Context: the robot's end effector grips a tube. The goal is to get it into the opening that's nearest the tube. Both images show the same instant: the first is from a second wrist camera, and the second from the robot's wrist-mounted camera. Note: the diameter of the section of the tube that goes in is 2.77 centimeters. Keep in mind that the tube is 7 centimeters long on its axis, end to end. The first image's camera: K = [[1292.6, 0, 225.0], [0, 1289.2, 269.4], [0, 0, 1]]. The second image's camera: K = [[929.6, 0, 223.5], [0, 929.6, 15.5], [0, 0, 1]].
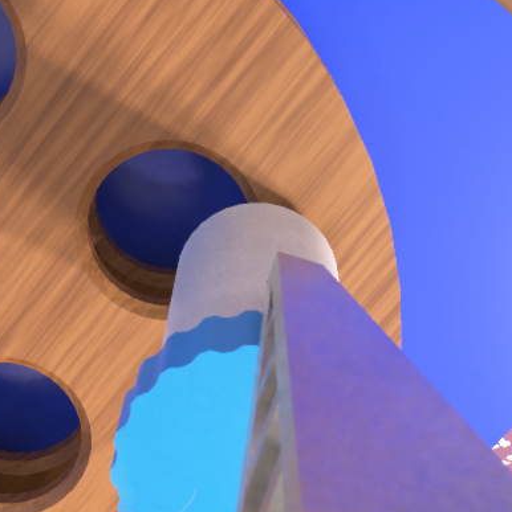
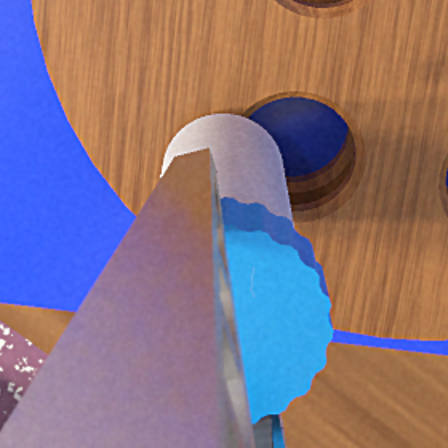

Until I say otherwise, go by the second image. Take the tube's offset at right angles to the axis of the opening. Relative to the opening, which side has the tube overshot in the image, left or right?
Left

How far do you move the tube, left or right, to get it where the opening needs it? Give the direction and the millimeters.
17 mm right

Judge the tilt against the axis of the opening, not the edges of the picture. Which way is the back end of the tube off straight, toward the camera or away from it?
Toward the camera, by 2°.

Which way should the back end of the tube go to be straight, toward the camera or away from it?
Away from the camera, by 2°.

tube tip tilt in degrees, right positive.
-2

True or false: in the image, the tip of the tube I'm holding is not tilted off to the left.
False

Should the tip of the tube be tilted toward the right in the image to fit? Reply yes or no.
yes

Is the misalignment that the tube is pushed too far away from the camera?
Yes

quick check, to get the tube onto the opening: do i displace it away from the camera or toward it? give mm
toward the camera, 1 mm

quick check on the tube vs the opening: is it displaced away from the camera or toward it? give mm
away from the camera, 1 mm
